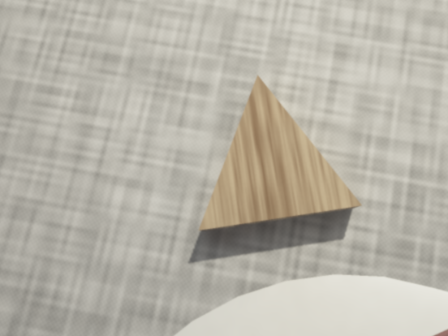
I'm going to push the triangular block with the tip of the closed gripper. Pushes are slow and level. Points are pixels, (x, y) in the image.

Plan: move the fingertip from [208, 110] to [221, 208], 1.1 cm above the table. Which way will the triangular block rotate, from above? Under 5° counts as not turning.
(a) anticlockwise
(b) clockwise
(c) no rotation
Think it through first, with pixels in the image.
In the image, it goes mostly down.
The center of mass is at [271, 171].
The push's line passes left of the center of mass.
Pushing down, left of the center of mass, turns it counterclockwise.
Answer: a
